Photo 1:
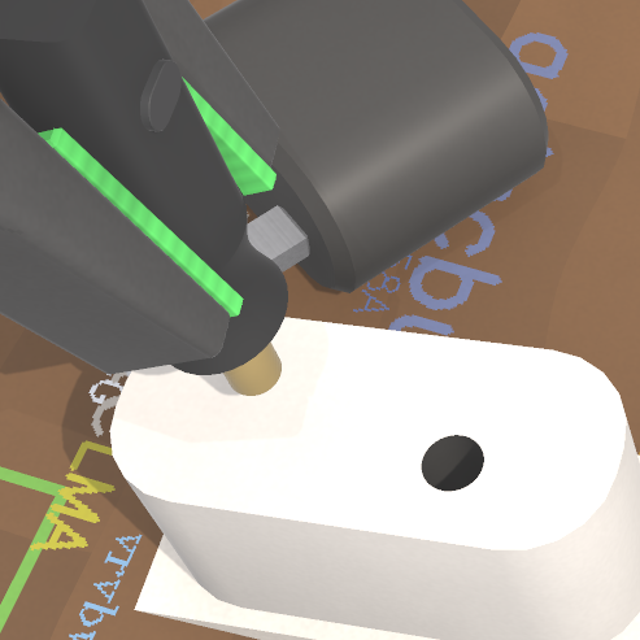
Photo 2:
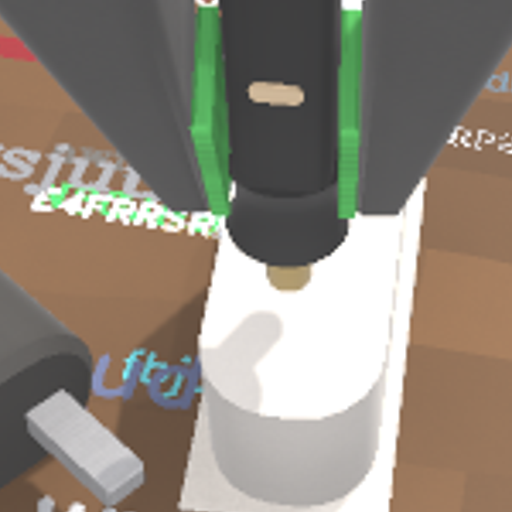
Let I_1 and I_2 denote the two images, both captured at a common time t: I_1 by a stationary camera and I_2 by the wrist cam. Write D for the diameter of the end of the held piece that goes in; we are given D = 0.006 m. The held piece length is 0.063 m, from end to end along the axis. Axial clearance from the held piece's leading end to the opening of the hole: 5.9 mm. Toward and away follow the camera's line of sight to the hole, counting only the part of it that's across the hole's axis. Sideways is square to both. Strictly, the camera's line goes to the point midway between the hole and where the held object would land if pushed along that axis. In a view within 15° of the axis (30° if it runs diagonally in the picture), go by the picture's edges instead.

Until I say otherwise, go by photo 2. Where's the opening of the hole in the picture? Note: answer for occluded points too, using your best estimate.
(342, 170)
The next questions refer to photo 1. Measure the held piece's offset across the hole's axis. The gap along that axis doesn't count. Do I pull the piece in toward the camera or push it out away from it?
Pull it in toward the camera, 17.9 mm.
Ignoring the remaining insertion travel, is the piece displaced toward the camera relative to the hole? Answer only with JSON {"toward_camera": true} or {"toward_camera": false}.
{"toward_camera": false}
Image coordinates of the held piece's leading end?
(255, 373)
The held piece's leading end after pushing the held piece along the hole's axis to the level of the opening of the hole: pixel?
(271, 401)
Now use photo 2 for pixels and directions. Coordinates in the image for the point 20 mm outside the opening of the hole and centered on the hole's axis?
(344, 80)
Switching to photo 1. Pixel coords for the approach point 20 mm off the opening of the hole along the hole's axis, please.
(409, 364)
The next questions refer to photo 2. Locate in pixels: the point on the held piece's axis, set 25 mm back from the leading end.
(286, 159)
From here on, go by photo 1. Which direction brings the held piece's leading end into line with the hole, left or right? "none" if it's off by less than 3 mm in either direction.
right
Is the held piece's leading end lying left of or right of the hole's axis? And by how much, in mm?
left, 14.6 mm
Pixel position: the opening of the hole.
(452, 462)
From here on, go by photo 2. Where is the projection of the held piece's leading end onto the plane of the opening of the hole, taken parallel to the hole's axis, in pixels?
(289, 298)
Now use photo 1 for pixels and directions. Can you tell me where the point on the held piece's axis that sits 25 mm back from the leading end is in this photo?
(182, 242)
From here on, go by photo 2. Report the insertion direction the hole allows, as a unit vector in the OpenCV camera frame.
[-0.03, 0.62, 0.78]
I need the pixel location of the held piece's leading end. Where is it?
(289, 274)
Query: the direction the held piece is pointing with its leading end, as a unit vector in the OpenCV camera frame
[-0.03, 0.62, 0.78]
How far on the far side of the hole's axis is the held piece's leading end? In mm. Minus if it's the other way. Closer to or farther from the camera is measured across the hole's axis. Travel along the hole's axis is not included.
-21.8
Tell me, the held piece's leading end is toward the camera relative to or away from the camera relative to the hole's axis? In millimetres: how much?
toward, 21.8 mm
